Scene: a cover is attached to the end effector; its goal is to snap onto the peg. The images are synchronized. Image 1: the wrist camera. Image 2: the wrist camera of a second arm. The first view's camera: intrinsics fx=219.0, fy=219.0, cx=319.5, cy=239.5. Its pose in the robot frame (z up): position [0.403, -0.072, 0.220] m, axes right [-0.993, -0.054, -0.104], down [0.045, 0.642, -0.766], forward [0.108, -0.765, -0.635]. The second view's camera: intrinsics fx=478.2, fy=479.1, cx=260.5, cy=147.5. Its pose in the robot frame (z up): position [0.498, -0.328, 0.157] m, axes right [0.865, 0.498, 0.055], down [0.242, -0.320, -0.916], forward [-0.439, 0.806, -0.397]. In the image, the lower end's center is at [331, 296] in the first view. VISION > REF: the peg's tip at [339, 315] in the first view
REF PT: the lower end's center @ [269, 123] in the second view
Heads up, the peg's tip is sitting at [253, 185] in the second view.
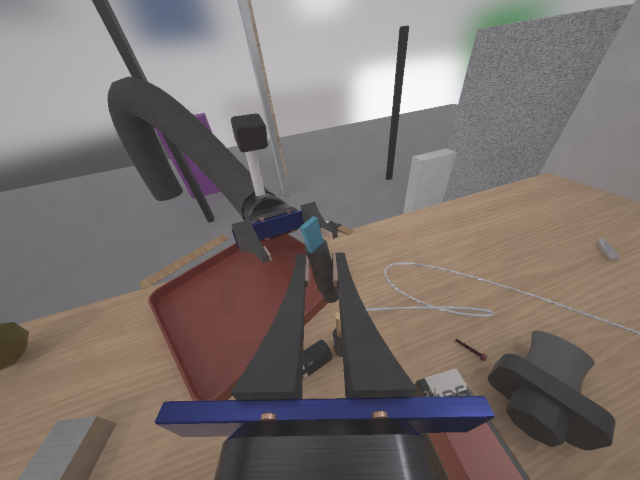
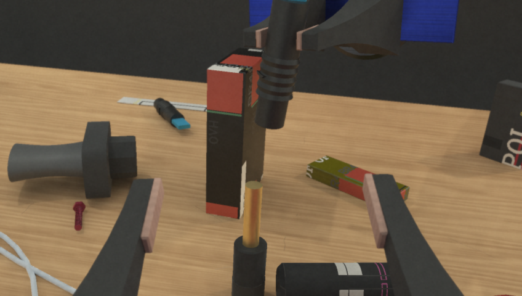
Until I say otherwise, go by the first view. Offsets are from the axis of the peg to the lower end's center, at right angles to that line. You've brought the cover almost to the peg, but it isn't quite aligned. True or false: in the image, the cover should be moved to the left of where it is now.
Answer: False

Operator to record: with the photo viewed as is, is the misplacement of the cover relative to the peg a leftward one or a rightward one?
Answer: Leftward

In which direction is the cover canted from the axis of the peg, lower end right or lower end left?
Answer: right

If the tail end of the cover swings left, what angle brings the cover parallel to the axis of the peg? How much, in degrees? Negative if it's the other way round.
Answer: -6.6
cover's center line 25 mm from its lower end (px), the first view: [324, 273]
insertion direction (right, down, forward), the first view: [0.10, 0.77, 0.63]
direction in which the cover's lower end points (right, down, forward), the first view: [0.22, 0.75, 0.63]
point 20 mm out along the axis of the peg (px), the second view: [256, 142]
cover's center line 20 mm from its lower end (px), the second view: [277, 76]
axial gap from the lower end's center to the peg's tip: 29 mm
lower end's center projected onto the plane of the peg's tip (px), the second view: [264, 186]
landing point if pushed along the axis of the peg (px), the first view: [334, 317]

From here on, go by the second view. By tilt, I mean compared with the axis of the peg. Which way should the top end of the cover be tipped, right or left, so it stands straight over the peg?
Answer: It should be tipped left.

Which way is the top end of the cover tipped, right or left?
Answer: It's tipped right.

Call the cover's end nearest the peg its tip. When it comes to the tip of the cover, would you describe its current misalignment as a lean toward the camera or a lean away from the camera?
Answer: Away

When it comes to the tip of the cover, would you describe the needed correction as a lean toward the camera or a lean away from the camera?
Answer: Toward
